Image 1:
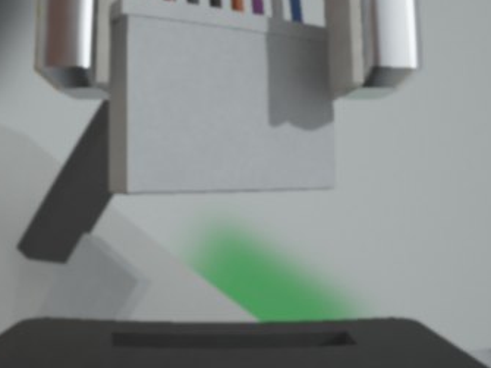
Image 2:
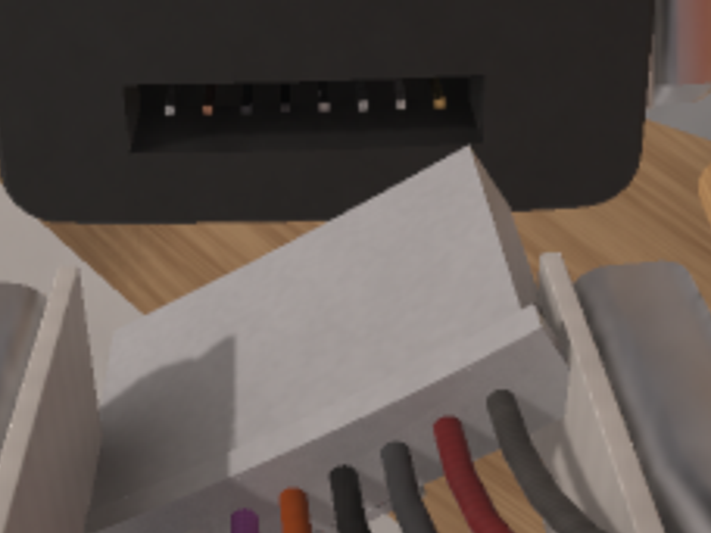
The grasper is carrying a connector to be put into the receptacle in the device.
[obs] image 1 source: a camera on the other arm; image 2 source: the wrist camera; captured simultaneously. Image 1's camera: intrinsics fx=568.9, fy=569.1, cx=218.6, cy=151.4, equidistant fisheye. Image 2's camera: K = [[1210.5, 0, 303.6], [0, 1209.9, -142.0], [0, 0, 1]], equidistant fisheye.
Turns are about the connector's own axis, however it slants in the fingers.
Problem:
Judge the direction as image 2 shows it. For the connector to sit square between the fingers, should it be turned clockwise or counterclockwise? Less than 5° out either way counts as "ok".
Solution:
Clockwise
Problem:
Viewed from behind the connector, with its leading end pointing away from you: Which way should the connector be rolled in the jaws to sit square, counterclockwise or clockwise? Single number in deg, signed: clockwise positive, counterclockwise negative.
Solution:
+30
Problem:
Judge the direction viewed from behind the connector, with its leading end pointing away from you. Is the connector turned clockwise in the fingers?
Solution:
No
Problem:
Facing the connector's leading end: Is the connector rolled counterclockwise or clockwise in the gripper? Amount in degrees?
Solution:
30° clockwise
